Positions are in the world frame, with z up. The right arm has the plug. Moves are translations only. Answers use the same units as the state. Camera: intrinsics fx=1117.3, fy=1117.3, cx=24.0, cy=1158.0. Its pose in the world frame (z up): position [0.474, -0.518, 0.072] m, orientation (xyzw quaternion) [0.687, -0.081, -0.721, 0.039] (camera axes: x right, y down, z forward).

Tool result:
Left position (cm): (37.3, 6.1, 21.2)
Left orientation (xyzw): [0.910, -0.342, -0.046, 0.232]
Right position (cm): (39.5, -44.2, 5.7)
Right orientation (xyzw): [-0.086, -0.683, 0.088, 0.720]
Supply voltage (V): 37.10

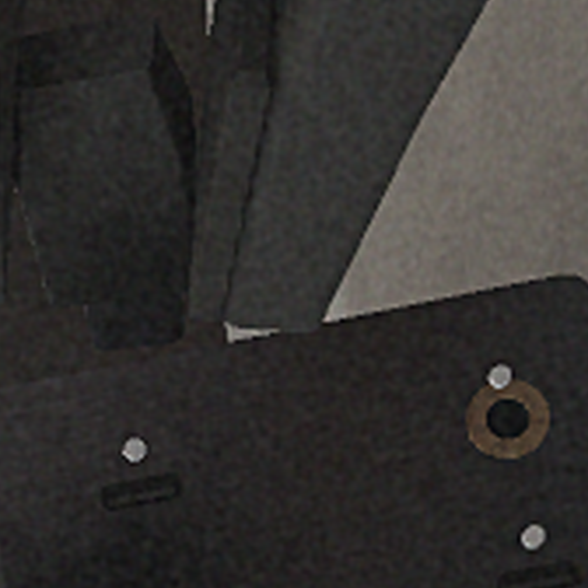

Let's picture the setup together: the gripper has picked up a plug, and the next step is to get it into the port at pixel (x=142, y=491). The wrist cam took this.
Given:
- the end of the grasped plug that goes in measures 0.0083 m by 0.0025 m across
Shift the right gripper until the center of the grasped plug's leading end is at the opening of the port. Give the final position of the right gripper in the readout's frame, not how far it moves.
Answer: (38.3, -44.8, 5.7)

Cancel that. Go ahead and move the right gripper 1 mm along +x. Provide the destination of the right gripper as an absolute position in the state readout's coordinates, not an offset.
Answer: (39.6, -44.2, 5.7)
